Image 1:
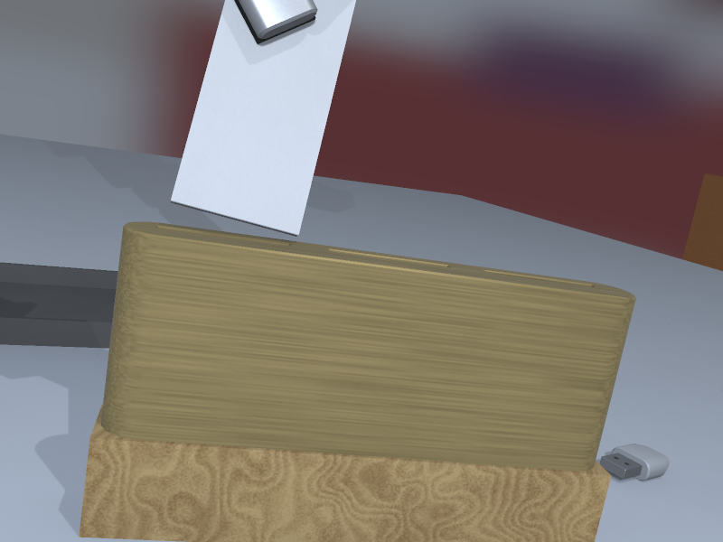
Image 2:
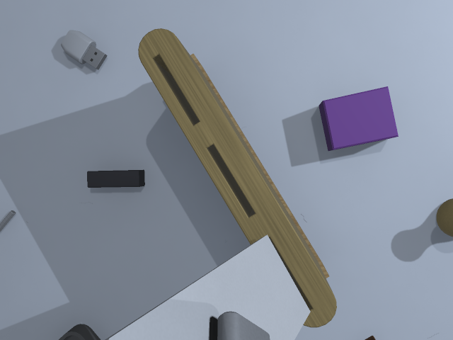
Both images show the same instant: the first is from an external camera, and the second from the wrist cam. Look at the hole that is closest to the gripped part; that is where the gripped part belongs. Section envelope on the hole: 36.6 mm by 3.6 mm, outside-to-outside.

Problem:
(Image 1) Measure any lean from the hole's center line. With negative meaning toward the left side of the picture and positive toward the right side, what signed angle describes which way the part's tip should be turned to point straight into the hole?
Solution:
+6°
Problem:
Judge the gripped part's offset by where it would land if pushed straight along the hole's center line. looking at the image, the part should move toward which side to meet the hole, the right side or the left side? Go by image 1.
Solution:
the left side
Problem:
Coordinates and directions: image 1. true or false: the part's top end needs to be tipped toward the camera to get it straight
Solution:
true
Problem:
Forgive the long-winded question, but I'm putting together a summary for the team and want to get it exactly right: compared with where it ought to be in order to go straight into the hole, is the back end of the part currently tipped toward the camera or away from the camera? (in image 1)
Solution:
Away
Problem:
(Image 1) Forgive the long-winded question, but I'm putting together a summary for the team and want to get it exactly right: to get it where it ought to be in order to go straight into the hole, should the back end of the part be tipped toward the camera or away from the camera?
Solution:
Toward
